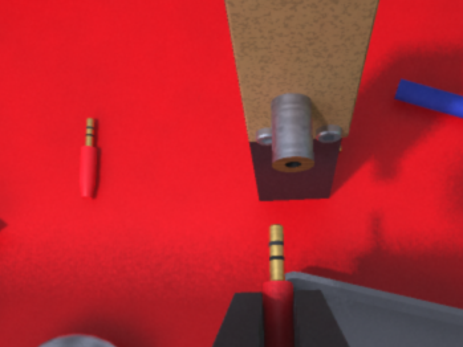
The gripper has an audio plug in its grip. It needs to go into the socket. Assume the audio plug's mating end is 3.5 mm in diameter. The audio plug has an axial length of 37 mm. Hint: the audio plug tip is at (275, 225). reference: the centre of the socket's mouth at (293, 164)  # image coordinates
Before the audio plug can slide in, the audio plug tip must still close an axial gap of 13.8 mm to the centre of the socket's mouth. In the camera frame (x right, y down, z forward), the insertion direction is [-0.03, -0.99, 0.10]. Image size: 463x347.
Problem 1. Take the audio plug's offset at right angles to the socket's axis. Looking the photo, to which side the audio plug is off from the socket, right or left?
Left

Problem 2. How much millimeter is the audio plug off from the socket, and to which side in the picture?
4.6 mm to the left

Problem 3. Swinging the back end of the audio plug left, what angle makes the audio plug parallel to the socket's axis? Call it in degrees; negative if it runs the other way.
0

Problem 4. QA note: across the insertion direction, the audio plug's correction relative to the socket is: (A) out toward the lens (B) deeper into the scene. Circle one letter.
A

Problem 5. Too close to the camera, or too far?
Too far.
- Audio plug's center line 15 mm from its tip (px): (277, 288)
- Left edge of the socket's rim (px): (284, 164)
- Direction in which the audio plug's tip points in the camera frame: [-0.03, -0.99, 0.14]
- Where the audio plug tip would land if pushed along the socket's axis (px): (274, 168)
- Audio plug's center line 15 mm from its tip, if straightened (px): (277, 288)
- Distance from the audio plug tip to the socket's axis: 4.9 mm
